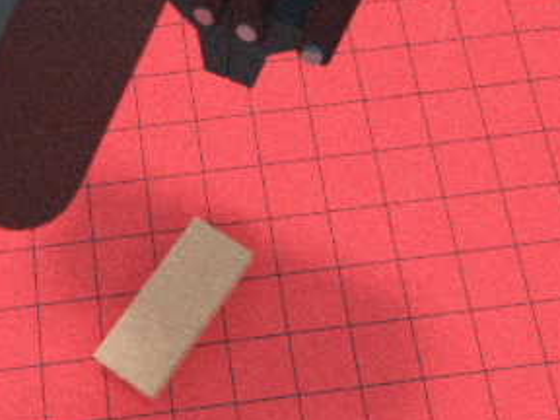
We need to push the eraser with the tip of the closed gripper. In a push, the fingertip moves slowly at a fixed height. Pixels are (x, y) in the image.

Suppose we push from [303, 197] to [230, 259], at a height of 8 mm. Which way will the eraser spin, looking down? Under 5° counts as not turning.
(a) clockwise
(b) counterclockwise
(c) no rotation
c
